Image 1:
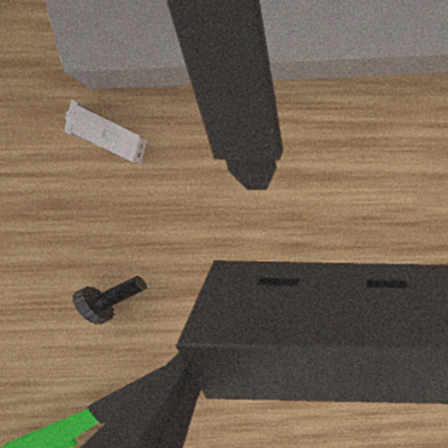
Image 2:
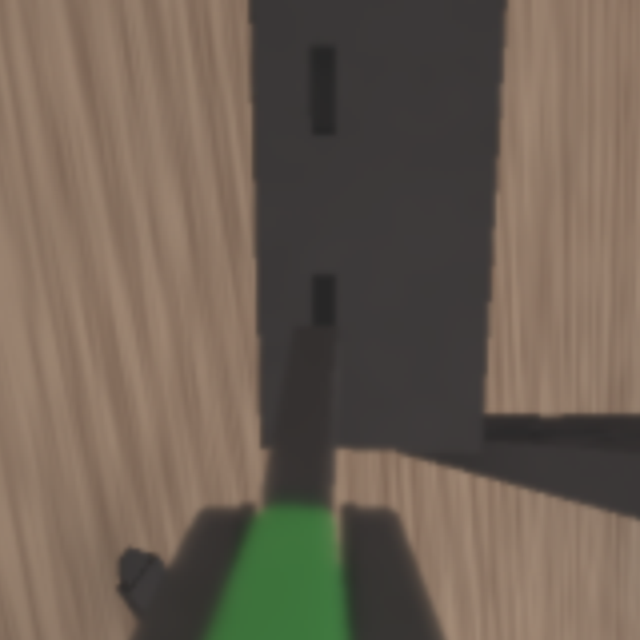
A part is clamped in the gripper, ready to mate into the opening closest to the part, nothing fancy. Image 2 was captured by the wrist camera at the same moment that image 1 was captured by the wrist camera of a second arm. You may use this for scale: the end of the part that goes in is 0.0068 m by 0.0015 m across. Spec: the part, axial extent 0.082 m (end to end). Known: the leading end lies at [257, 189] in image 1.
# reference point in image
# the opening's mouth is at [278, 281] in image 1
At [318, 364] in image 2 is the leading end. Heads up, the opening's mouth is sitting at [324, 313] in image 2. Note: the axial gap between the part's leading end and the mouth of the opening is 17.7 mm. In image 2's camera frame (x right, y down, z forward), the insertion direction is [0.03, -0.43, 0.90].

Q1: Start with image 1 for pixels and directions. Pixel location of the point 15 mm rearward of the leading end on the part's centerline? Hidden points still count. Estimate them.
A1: [229, 67]
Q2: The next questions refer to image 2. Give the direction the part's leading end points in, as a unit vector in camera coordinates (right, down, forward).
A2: [0.03, -0.43, 0.90]
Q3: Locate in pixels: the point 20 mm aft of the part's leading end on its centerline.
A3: [309, 443]
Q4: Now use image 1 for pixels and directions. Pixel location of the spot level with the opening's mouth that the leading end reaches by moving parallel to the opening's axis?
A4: [278, 281]
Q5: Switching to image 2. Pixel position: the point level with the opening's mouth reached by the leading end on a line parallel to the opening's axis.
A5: [324, 313]
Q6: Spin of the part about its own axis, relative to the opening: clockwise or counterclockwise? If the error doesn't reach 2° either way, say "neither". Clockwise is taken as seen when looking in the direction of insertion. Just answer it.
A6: neither
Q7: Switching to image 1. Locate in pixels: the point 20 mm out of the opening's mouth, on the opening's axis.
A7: [254, 174]
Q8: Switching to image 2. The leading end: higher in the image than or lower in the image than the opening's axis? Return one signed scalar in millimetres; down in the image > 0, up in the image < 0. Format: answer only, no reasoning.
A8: 0.0
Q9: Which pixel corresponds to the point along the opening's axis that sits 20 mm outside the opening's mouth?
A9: [317, 372]
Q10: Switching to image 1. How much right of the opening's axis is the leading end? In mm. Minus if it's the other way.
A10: 0.0
